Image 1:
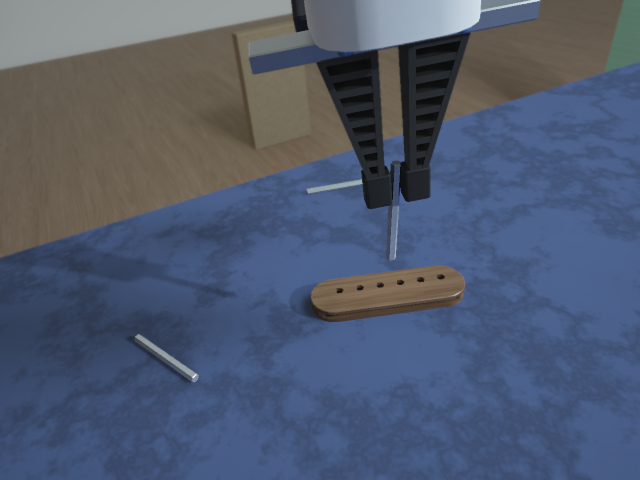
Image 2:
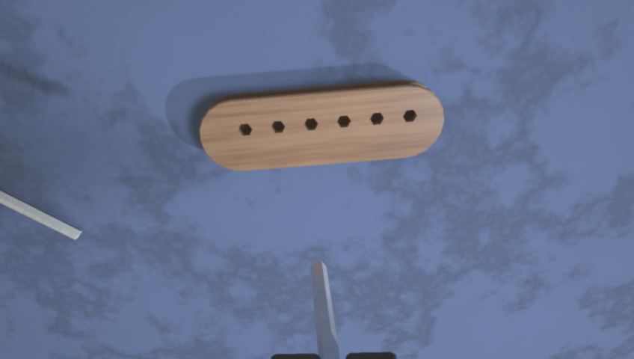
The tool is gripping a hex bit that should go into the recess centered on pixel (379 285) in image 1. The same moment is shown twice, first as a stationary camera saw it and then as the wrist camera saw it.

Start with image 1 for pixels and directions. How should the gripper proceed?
Swing the hex bit's rear end 2° left and 2° closer to the camera, pivoting on its leading end. Move the hex bit 5.2 mm left and 26.5 mm farther from the camera. Then slide it straight in.
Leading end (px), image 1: (390, 258)
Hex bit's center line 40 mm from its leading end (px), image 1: (395, 177)
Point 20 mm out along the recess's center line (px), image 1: (379, 256)
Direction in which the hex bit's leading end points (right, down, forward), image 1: [0.05, 0.83, 0.55]
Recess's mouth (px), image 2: (311, 124)
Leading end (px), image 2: (318, 266)
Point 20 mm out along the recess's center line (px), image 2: (312, 149)
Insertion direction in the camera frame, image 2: [-0.03, -0.49, 0.87]
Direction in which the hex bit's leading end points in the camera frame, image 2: [-0.08, -0.46, 0.89]
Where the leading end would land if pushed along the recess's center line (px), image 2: (314, 192)
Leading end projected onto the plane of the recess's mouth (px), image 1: (389, 321)

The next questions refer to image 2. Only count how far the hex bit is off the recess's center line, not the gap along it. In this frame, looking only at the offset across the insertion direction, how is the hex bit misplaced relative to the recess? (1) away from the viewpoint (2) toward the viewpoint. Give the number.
1
